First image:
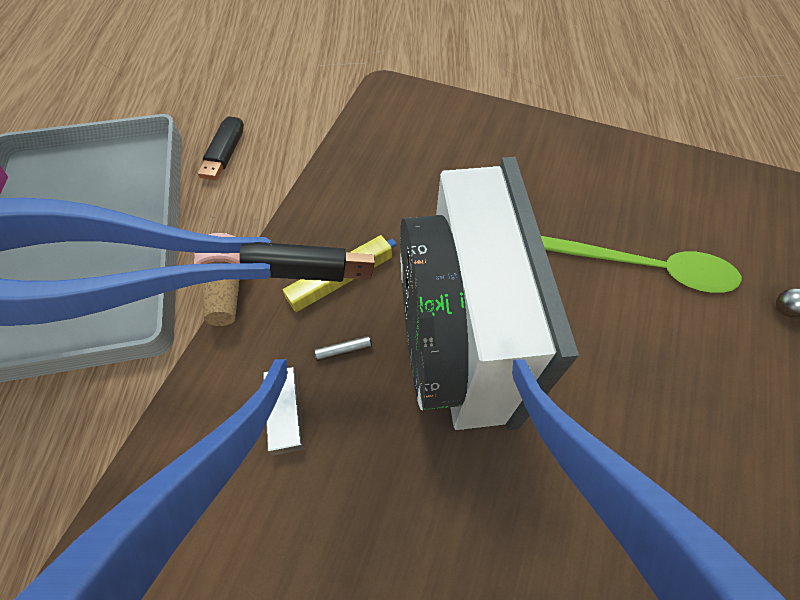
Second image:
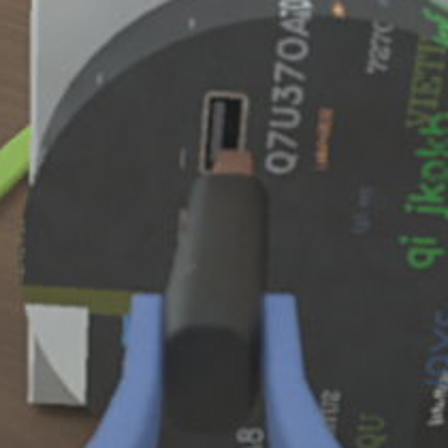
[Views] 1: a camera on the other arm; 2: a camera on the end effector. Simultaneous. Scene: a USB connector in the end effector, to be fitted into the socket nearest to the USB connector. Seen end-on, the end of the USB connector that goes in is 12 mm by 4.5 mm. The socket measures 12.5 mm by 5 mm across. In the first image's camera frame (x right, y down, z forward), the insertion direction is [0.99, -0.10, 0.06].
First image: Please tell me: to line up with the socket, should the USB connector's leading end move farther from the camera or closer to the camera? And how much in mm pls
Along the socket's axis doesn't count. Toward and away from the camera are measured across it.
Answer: farther, 1 mm
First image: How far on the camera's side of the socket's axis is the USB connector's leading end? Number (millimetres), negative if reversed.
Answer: 1
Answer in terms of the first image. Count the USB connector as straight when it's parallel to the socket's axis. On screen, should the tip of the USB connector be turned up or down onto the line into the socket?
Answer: up
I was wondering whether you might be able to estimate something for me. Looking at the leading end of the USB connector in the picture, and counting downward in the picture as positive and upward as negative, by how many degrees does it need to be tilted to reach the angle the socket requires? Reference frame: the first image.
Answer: -9°
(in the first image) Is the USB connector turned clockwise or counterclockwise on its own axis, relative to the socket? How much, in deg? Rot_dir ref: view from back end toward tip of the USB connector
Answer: counterclockwise, 4 deg
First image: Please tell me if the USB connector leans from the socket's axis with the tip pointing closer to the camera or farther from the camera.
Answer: farther
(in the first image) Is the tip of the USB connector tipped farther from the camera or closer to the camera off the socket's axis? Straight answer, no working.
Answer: farther
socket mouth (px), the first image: [408, 260]
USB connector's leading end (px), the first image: [372, 267]
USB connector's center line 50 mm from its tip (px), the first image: [249, 259]
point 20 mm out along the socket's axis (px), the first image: [361, 264]
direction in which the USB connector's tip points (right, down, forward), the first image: [0.98, 0.05, 0.19]
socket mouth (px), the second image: [223, 134]
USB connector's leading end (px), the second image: [233, 192]
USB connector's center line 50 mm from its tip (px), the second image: [209, 366]
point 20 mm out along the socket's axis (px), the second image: [222, 208]
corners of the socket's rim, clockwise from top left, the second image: [209, 95], [244, 97], [237, 173], [203, 171]
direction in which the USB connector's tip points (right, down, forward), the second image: [0.06, -0.30, 0.95]
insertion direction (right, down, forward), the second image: [0.01, -0.47, 0.88]
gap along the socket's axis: 15 mm
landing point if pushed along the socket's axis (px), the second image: [233, 137]
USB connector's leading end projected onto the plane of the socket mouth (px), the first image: [408, 264]
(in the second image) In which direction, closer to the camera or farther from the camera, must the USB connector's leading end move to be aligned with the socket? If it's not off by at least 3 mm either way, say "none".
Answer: none
